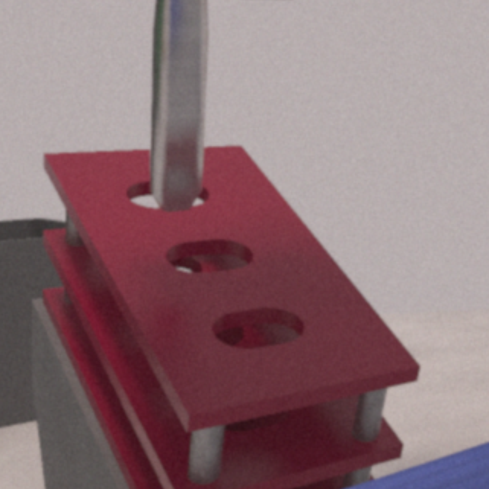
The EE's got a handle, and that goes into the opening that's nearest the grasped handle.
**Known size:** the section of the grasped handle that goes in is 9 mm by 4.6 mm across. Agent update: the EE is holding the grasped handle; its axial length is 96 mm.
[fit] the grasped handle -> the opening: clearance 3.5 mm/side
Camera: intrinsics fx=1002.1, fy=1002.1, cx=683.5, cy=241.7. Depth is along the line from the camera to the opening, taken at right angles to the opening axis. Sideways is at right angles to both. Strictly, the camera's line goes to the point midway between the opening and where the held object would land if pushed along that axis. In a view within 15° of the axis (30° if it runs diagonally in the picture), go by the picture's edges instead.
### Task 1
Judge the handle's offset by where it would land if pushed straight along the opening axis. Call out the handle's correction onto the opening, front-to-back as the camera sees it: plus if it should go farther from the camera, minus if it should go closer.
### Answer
+3 mm
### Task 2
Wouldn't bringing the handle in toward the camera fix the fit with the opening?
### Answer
No
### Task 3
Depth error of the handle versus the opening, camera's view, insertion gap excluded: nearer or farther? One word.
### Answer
nearer
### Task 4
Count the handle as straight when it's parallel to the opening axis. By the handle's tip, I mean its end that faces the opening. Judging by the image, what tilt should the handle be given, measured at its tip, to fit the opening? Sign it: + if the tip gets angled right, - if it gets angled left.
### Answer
-2°
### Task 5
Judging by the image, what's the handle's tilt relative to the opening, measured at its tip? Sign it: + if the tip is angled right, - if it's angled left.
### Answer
2°
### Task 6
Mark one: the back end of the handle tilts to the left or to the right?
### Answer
left
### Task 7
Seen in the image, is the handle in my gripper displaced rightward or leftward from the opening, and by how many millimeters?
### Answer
Leftward, 7 mm
